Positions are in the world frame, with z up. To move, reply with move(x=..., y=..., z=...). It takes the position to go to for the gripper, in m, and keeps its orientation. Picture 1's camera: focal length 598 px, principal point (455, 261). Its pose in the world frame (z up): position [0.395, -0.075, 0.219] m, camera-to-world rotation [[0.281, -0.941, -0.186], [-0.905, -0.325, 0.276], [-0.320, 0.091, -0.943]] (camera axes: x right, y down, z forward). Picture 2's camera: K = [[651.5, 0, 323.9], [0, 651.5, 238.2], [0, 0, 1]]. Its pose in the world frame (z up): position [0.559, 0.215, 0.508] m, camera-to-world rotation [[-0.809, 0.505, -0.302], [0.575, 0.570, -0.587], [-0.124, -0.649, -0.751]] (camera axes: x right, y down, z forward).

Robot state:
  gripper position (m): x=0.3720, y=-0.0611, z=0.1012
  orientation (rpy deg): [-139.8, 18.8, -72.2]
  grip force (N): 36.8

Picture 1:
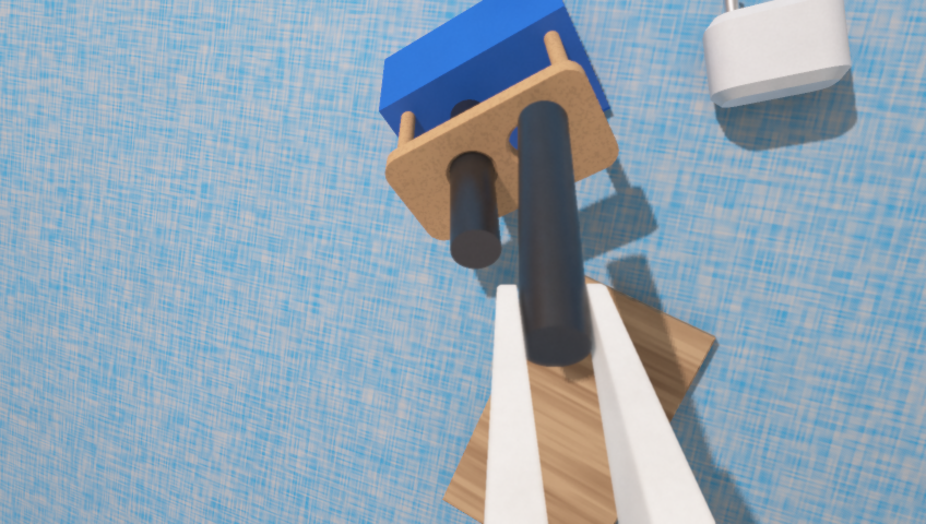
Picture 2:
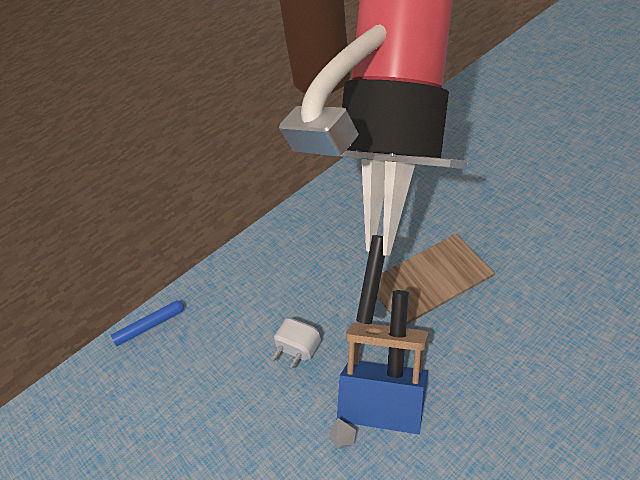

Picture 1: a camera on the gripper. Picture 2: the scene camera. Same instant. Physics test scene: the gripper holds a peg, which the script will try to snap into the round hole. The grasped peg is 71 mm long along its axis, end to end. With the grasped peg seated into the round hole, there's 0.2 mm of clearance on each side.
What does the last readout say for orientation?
[-139.8, 18.8, -72.2]
